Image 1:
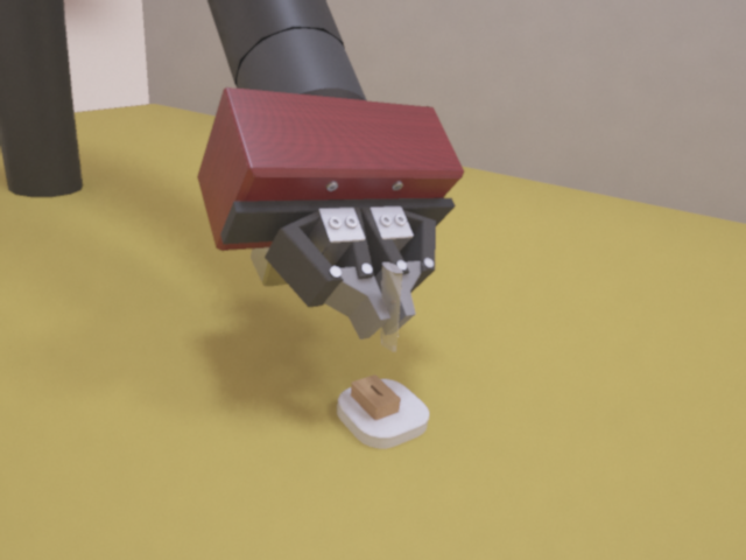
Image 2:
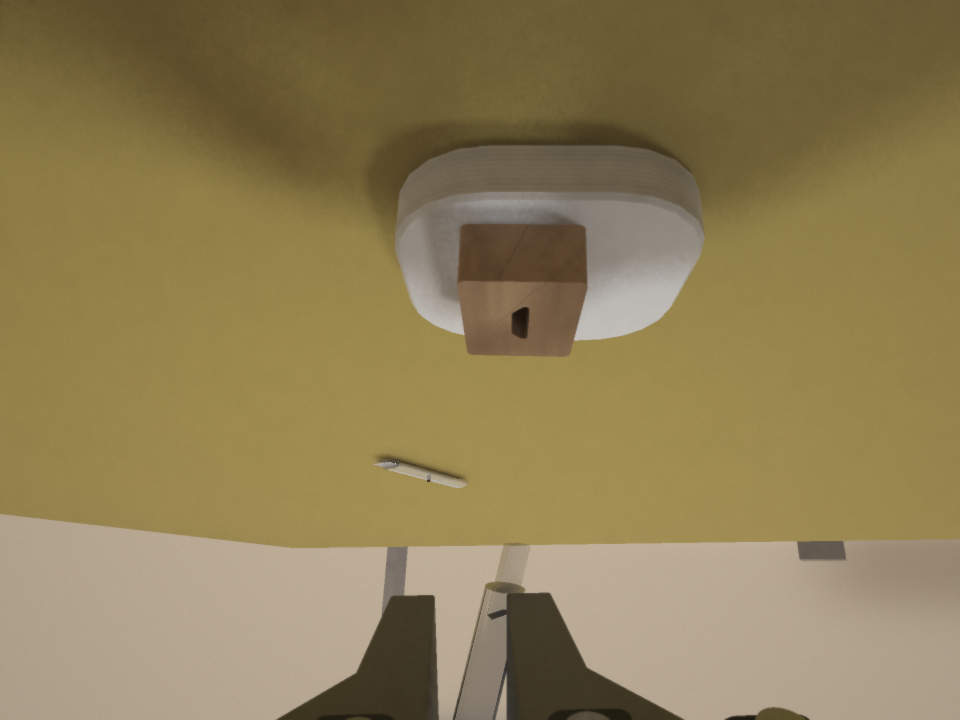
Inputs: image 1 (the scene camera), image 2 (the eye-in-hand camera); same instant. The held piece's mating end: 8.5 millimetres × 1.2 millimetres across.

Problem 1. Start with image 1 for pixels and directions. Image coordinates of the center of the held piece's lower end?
x=387, y=348
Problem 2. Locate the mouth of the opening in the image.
x=376, y=390
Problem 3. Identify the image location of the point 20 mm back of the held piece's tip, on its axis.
x=389, y=316
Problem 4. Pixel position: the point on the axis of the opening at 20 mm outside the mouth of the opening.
x=380, y=355
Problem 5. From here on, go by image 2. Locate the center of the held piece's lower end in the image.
x=516, y=544
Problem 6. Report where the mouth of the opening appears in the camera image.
x=520, y=323
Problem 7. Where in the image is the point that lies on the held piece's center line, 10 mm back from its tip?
x=495, y=630
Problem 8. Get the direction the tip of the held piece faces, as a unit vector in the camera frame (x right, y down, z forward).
[0.25, -0.95, 0.17]
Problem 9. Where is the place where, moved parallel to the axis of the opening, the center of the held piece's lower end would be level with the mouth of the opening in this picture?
x=519, y=337
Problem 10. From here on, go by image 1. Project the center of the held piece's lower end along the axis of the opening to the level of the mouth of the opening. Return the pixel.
x=381, y=395
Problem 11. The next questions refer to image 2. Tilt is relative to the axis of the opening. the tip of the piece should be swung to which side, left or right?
left
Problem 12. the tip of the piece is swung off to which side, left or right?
right
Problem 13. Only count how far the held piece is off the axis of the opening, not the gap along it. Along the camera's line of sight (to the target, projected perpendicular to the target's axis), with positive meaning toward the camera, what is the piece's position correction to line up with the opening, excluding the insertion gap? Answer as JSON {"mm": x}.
{"mm": 4}
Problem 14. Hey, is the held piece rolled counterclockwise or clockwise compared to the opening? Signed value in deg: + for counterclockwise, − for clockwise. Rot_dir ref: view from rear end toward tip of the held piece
18
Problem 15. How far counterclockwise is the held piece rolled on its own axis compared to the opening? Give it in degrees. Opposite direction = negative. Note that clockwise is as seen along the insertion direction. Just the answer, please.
18
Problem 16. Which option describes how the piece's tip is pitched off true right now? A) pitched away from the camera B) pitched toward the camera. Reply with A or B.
B
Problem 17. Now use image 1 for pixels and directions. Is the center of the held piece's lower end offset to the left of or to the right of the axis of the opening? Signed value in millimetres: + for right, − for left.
3
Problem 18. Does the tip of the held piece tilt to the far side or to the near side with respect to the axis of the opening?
Far side
